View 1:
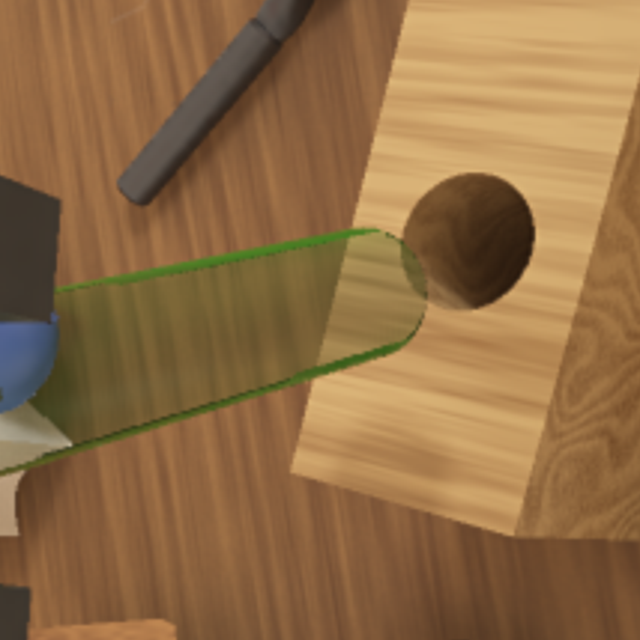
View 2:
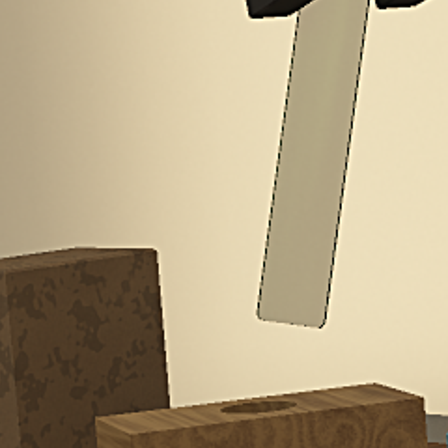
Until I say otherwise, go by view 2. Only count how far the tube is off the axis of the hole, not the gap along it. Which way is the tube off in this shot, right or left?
It's off to the right.
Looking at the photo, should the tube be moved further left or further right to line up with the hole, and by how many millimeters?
Further left, 6.4 mm
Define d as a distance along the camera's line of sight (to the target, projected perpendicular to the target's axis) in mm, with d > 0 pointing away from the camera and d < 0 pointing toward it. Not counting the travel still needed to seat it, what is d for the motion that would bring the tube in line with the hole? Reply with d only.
-1.2
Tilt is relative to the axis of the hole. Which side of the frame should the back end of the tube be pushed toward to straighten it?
Left
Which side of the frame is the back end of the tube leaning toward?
Right
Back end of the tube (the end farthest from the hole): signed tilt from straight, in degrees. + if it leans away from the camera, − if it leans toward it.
6°
